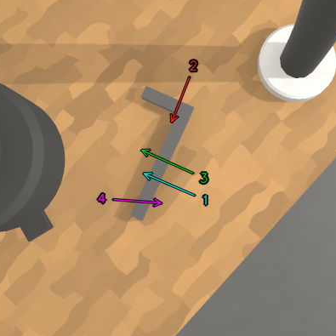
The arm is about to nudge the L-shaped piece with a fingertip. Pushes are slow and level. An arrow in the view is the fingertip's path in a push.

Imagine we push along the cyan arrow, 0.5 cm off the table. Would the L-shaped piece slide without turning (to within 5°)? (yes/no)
no
